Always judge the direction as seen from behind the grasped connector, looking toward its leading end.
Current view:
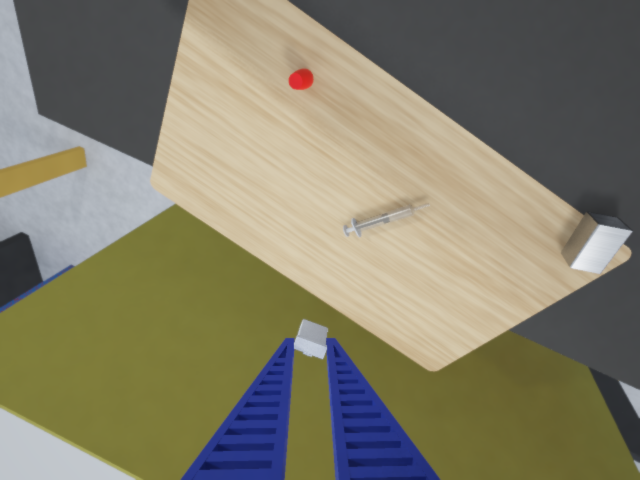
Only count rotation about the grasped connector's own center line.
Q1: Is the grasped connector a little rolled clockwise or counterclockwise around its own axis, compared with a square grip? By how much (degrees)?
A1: 19 degrees clockwise
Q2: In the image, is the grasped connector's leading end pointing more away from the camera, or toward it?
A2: Away
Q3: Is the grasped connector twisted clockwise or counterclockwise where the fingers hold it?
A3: Clockwise
